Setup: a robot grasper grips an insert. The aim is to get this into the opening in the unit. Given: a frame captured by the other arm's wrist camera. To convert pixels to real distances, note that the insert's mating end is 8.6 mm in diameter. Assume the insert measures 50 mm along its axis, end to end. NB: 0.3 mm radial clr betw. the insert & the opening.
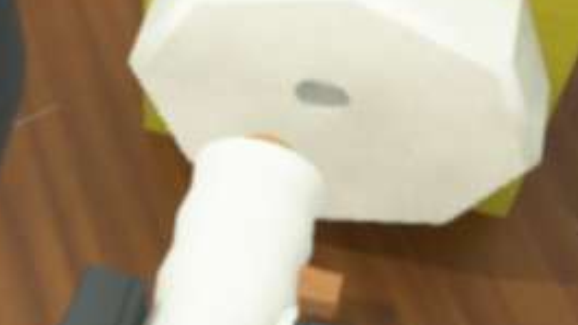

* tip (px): (268, 150)
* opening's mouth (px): (322, 96)
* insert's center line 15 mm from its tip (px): (244, 234)
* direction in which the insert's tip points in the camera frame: [0.23, -0.74, 0.63]
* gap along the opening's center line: 14.8 mm
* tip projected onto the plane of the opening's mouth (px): (290, 74)

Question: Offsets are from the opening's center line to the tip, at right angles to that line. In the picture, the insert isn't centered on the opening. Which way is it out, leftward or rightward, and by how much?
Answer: Leftward, 5.9 mm

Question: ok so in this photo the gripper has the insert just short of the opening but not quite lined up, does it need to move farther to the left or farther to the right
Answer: farther to the right

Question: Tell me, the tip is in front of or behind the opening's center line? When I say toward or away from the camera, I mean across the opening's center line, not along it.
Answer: in front

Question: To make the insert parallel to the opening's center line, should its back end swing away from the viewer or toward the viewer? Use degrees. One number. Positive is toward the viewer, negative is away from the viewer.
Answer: -2
